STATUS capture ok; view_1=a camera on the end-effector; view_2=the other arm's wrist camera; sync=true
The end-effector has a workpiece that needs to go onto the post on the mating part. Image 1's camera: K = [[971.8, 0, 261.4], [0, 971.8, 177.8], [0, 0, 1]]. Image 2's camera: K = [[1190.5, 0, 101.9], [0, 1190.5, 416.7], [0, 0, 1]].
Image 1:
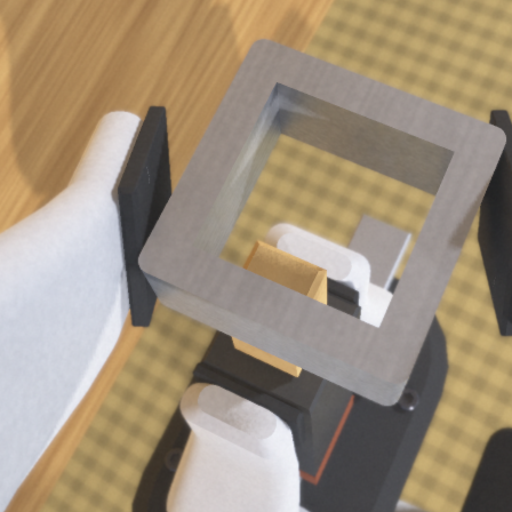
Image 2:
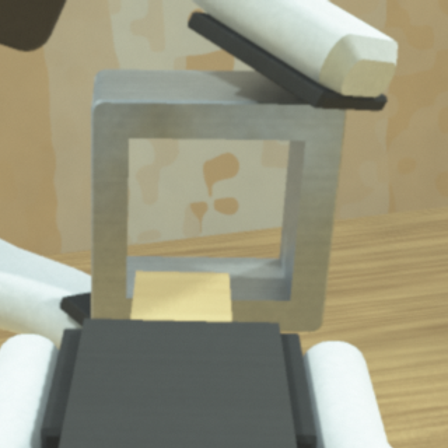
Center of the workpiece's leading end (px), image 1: [324, 239]
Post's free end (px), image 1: [274, 286]
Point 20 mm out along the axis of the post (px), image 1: [265, 227]
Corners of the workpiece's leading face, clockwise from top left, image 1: [263, 90], [489, 179], [394, 411], [153, 301]
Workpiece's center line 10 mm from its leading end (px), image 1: [324, 209]
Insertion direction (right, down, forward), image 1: [0.06, 0.43, 0.90]
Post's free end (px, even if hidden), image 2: [181, 311]
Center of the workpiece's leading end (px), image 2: [212, 222]
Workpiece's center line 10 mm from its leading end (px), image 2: [208, 193]
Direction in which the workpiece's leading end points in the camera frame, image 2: [-0.02, 0.51, -0.86]
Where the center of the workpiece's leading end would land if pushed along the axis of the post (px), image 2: [214, 266]
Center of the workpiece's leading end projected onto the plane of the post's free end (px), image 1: [324, 280]
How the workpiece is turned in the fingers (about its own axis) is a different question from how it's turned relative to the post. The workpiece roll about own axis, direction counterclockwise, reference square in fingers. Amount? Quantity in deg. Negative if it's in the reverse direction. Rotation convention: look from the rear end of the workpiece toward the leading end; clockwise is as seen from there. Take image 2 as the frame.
-23
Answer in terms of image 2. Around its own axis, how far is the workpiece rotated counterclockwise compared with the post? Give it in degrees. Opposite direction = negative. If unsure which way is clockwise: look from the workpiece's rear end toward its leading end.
1
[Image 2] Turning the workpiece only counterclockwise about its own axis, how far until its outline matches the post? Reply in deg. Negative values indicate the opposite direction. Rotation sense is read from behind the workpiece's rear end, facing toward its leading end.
-1
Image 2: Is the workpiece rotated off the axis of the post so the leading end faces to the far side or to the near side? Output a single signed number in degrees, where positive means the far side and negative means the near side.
2
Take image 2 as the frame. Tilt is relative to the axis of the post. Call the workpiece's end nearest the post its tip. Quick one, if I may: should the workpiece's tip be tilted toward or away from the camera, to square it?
Toward
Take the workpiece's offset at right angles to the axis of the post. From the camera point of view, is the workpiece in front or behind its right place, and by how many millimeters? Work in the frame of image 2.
In front, 5.4 mm
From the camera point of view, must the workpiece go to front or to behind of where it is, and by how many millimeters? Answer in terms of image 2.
To behind, 5.4 mm
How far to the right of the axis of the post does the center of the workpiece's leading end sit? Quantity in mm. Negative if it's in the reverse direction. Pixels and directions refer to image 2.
3.7
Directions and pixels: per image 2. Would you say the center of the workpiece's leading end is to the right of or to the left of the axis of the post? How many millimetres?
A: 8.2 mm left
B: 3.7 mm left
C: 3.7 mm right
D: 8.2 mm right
C
